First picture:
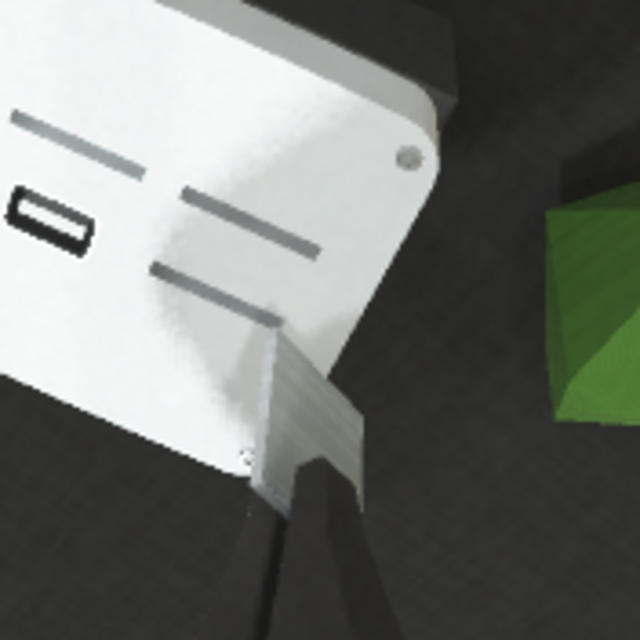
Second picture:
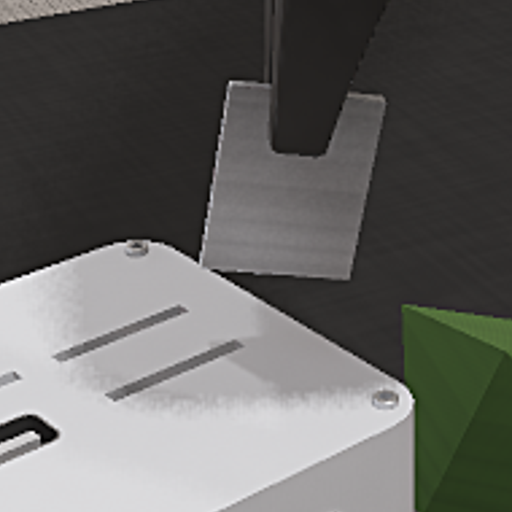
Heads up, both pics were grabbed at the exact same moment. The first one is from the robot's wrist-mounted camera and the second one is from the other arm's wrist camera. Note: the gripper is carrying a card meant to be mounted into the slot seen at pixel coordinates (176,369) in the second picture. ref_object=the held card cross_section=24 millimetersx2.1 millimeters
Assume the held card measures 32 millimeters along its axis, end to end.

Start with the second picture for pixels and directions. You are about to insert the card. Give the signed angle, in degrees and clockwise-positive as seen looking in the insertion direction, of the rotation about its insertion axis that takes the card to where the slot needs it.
-31°
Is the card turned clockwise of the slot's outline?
Yes.
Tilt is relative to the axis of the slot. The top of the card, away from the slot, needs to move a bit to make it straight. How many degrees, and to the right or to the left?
11° to the left
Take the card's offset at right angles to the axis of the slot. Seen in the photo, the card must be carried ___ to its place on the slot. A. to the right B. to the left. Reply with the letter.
B
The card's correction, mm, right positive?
-16.3 mm
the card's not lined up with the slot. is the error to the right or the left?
to the right
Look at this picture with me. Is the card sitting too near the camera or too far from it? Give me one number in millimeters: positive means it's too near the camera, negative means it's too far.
-11.6 mm
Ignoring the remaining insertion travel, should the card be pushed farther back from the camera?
No.
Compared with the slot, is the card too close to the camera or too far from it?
Too far
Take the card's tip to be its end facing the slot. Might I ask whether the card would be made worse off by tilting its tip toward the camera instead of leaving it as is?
No
